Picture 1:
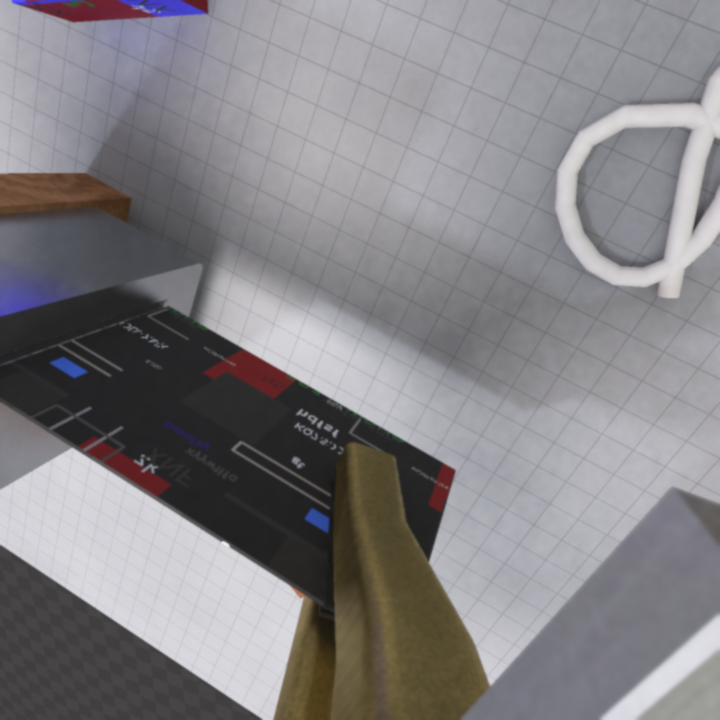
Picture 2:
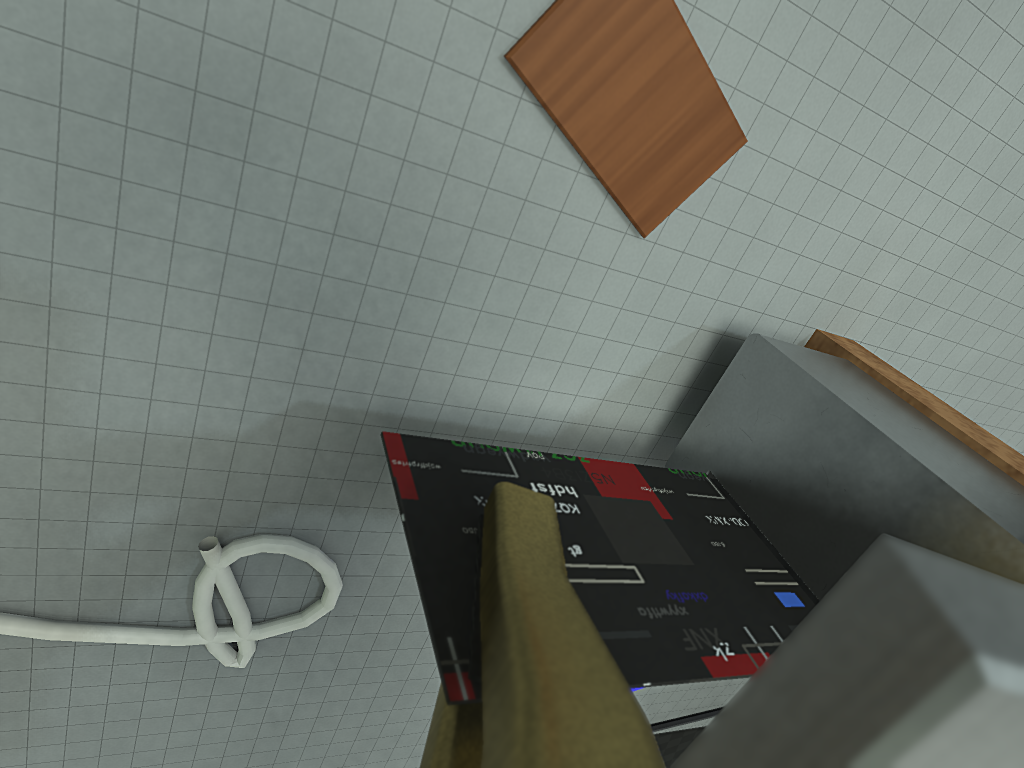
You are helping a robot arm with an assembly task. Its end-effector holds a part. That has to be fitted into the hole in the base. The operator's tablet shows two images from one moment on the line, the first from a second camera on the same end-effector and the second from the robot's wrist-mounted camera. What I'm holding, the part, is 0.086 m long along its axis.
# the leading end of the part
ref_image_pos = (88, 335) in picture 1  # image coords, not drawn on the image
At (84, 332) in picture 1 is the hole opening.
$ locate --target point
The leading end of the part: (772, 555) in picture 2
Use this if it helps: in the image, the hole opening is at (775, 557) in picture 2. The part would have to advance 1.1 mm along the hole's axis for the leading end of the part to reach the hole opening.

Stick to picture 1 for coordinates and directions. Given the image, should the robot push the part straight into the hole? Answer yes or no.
Yes. It's lined up and straight, so guide it straight in.

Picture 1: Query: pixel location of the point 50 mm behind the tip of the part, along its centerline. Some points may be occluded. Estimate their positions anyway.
(281, 449)

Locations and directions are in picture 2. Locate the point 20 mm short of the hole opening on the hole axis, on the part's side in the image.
(711, 555)

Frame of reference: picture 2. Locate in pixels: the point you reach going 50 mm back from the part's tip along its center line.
(591, 547)

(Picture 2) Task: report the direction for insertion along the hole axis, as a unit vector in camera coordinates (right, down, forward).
[0.87, 0.16, 0.47]

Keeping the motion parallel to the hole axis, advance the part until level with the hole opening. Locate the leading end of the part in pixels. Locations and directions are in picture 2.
(775, 555)

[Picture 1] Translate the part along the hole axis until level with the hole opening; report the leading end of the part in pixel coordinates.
(84, 332)
